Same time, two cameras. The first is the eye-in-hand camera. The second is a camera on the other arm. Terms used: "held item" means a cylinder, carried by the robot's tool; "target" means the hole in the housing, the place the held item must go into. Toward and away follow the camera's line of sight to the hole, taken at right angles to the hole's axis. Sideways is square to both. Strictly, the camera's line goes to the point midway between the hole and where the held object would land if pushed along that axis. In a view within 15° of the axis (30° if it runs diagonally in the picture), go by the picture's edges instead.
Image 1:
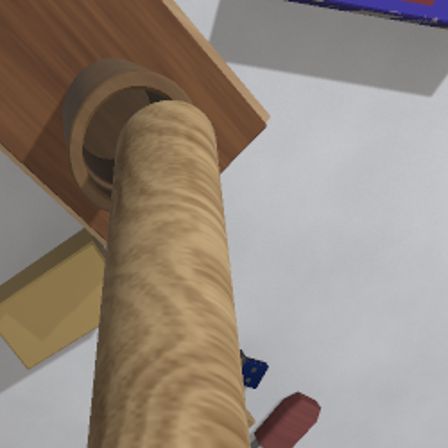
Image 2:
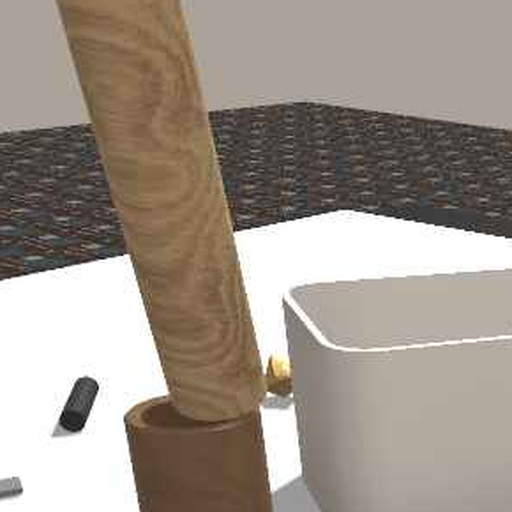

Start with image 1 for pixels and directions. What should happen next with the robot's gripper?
Swing the cylinder's back end 6.5° right and 17.8° toward the top of the picture, pivoting on its leading end. Shift the cylinder 5.2 mm left. Then push it straight in.
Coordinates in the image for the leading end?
x=165, y=151
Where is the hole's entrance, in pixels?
x=133, y=148
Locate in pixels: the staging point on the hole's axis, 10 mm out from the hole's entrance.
x=140, y=158
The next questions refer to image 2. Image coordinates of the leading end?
x=219, y=392
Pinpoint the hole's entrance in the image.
x=192, y=410
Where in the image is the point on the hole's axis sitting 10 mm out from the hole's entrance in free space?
x=185, y=361
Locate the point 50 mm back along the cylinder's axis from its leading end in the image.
x=161, y=161
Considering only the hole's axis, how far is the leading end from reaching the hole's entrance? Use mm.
3.0 mm
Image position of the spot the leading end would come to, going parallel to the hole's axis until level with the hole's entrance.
x=221, y=407
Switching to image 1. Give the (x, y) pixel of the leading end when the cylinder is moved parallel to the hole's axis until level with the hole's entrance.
x=162, y=148
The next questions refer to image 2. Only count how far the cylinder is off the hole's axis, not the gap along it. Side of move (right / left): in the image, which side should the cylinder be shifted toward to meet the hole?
Left
